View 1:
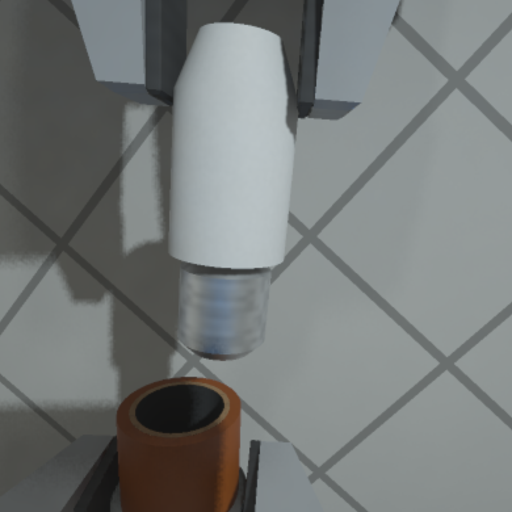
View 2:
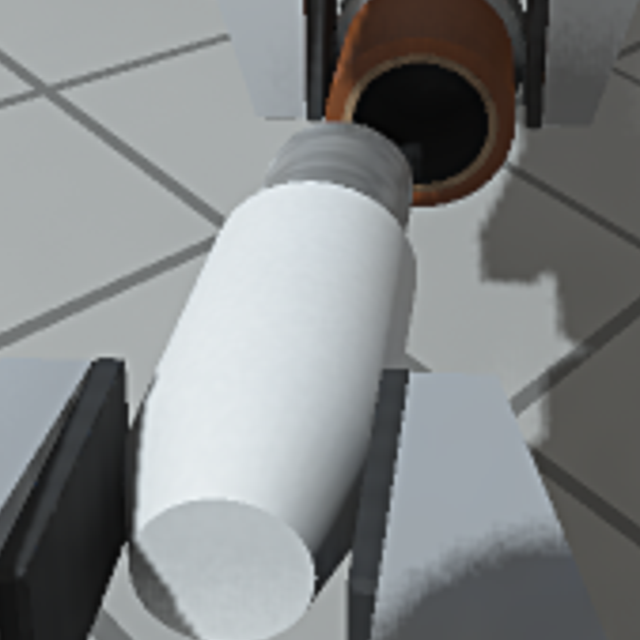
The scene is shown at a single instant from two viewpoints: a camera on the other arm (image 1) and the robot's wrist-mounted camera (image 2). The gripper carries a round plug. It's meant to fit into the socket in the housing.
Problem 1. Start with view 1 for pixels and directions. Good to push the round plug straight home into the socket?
Not yet. Swing the round plug's tail end 3° left, pivoting on its tip. Shift the round plug 6 mm left and 2 mm away from the camera. Then push it straight in.
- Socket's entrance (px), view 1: (180, 406)
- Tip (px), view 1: (221, 346)
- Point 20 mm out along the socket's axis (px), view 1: (179, 281)
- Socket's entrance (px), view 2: (420, 124)
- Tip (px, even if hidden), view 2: (344, 174)
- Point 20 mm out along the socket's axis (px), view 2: (406, 244)
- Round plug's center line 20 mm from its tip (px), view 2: (299, 321)
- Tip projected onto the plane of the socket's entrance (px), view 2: (357, 117)
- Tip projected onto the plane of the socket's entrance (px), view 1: (220, 410)
